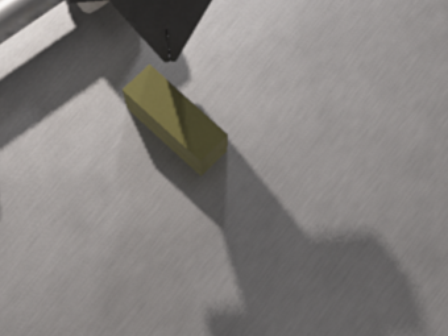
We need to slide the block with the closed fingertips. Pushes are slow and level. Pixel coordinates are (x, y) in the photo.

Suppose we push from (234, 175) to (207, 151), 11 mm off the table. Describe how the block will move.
It slides along with almost no turn.
